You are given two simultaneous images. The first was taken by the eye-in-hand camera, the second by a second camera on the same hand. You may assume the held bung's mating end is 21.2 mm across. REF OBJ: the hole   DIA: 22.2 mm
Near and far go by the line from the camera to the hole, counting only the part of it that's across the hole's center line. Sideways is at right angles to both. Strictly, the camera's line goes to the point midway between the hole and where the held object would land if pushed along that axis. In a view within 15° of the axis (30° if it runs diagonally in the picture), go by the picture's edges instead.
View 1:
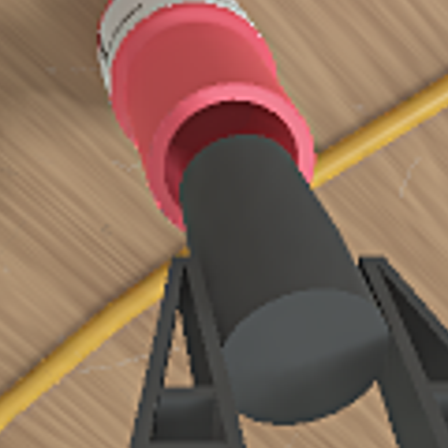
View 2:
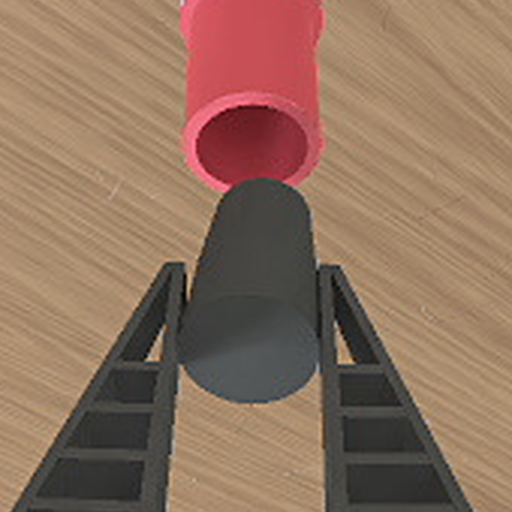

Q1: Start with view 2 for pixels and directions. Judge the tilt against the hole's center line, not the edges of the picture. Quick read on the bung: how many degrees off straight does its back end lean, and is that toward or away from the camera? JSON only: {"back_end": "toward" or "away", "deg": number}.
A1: {"back_end": "toward", "deg": 13}

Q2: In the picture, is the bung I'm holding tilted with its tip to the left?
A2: No

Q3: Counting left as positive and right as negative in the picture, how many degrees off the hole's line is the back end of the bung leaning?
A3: 4°

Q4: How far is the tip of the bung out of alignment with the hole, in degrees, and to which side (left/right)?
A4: 4 degrees, right

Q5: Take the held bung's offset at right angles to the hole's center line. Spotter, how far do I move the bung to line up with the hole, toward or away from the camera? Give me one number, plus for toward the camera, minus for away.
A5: +3.0 mm

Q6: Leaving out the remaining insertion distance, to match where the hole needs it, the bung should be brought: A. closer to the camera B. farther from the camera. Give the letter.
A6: A

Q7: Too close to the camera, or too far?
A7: Too far.

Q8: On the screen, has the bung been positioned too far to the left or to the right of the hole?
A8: It has been positioned too far to the right.
